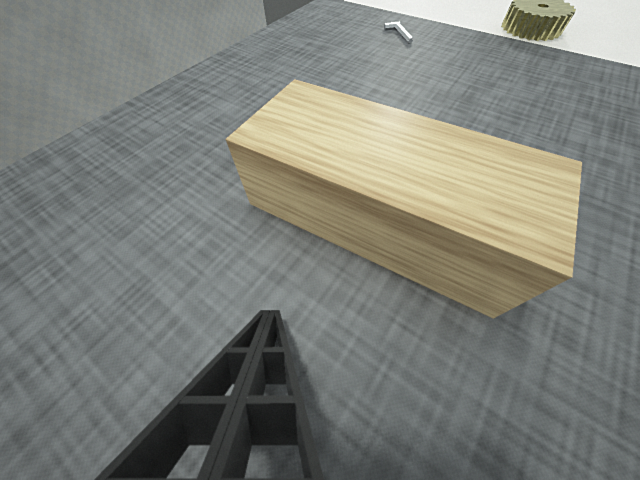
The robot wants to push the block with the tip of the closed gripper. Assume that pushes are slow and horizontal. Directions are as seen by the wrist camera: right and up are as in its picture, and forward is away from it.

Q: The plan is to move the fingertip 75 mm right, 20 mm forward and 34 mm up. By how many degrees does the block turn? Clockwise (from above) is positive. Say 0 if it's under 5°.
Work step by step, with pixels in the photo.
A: The push goes from (271, 321) to (446, 231).
In the photo, it goes mostly right.
The center of mass is at (384, 187). Projected to the push's height, it's at (378, 209).
The push's line passes below the center of mass.
Pushing right, below the center of mass, turns it counterclockwise.
Answer: -27
